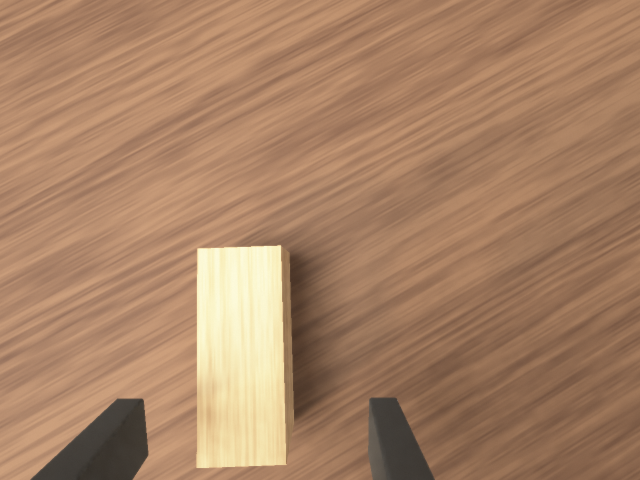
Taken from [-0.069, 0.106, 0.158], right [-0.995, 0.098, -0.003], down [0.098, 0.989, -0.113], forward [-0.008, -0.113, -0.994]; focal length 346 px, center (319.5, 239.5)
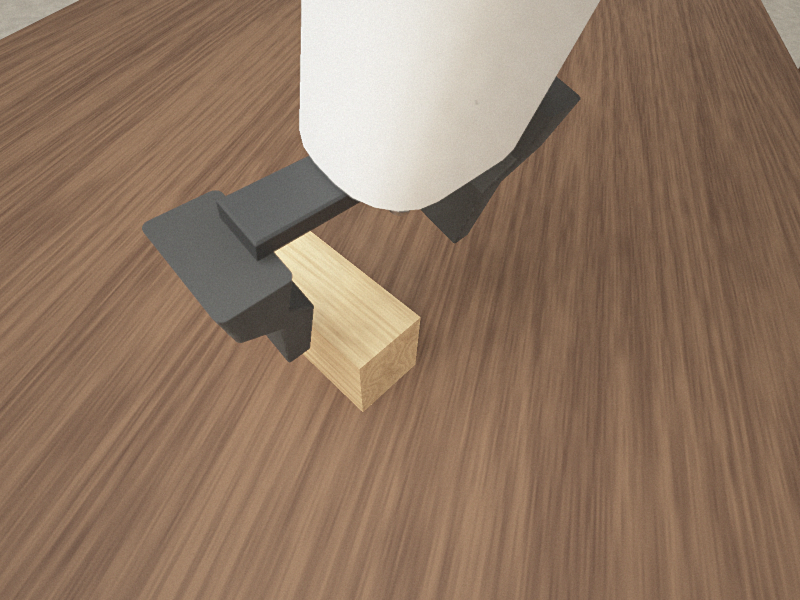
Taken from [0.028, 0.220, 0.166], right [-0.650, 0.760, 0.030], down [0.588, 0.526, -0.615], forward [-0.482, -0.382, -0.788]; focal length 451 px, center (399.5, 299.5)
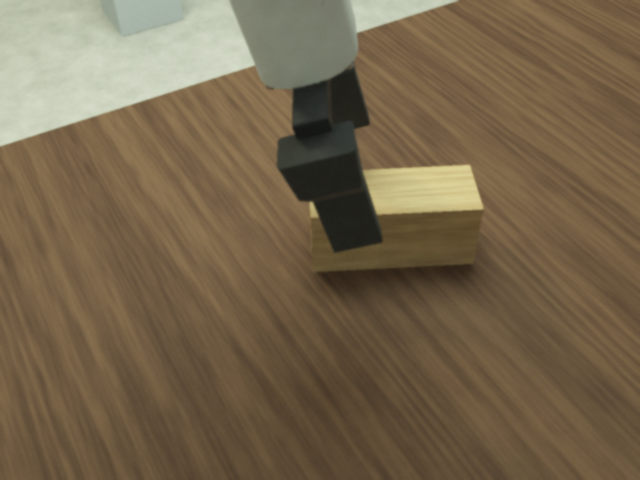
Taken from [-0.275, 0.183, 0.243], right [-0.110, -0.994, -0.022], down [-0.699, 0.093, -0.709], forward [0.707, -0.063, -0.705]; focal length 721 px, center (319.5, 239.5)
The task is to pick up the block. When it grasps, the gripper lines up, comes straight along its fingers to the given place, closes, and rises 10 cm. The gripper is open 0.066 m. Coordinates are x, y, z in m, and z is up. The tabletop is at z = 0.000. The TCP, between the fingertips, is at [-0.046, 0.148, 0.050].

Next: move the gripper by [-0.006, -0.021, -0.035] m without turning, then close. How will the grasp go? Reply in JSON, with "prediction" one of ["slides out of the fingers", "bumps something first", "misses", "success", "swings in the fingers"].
{"prediction": "success"}

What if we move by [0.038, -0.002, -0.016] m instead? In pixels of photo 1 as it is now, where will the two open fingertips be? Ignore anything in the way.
[59, 412] and [251, 411]
